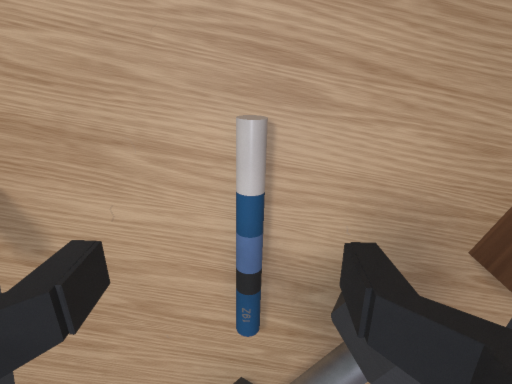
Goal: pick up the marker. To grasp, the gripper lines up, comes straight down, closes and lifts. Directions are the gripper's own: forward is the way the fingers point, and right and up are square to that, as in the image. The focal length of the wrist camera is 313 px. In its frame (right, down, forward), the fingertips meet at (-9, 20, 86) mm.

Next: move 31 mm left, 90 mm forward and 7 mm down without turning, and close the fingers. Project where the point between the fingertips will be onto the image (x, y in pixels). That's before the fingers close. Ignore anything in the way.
(185, 177)

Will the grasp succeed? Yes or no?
No

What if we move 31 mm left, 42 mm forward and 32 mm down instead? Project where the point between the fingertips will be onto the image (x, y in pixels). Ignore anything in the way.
(165, 267)

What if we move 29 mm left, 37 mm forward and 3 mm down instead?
(160, 213)

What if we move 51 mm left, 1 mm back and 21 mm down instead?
(54, 322)

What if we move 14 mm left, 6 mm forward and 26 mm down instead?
(185, 318)

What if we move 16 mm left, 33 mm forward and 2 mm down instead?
(192, 216)

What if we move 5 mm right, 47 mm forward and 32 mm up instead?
(248, 119)

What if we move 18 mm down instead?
(225, 314)

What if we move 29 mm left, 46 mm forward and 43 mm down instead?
(176, 281)
